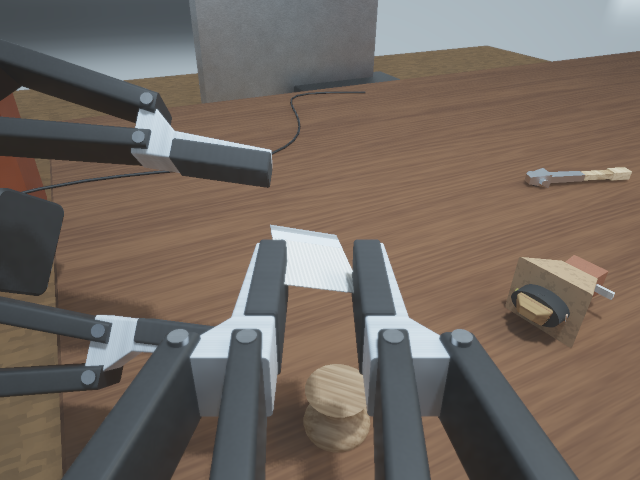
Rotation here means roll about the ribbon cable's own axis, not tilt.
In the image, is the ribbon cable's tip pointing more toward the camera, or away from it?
Away
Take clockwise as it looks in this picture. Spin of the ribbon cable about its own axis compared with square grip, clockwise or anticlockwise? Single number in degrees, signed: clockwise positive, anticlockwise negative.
15
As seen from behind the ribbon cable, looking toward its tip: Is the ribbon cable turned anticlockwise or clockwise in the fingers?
Clockwise
